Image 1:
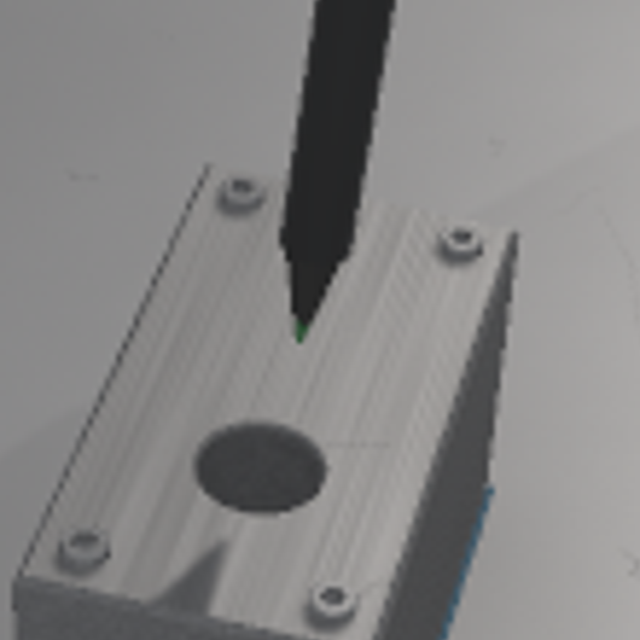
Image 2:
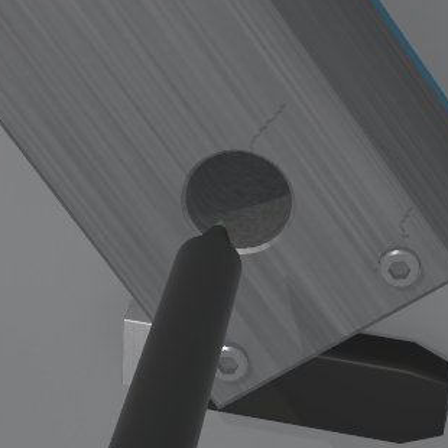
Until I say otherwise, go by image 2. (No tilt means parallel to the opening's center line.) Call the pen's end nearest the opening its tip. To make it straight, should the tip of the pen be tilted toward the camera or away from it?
The tip should be tilted 5° toward the camera.

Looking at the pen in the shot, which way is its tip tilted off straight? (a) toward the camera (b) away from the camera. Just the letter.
b

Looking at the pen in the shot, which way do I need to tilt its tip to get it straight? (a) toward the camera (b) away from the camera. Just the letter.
a

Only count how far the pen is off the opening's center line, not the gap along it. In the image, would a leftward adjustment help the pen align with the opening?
No

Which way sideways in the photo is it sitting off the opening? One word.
left

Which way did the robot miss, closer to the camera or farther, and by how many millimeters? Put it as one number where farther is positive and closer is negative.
-4.2 mm

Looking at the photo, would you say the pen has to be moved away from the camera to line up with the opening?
Yes
